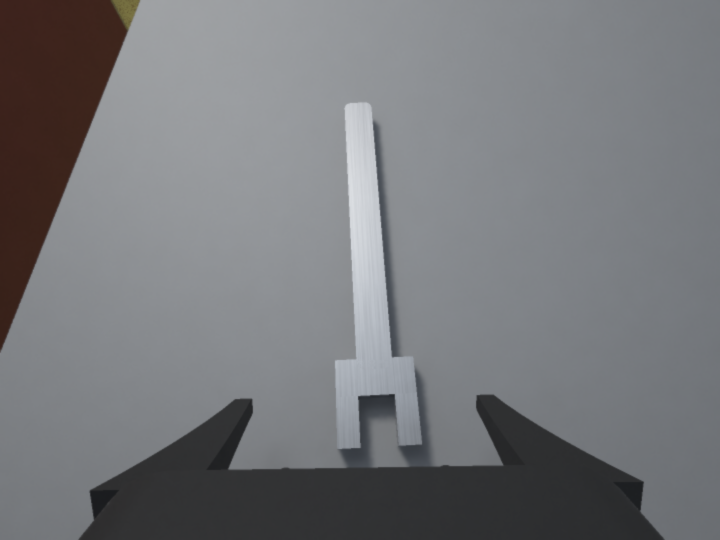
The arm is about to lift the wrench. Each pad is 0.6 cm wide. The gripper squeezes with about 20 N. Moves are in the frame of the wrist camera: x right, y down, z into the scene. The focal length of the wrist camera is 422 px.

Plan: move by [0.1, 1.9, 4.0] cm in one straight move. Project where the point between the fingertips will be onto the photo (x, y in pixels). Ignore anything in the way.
[364, 416]

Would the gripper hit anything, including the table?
Yes.
